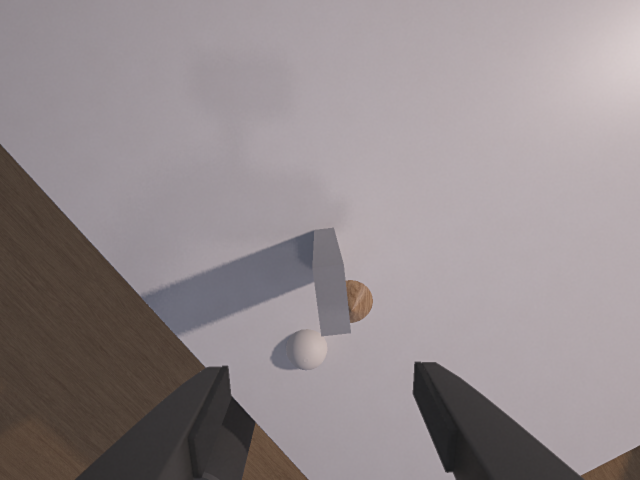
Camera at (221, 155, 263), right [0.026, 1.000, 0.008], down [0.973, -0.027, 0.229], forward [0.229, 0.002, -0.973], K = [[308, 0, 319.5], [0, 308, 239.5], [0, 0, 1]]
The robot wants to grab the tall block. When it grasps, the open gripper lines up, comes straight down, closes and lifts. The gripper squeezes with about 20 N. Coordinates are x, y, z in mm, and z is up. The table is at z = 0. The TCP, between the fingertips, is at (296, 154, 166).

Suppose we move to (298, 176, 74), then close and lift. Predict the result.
It's held firmly, and lifts cleanly.

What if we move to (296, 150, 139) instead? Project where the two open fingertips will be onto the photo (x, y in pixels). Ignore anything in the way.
(236, 341) and (384, 338)
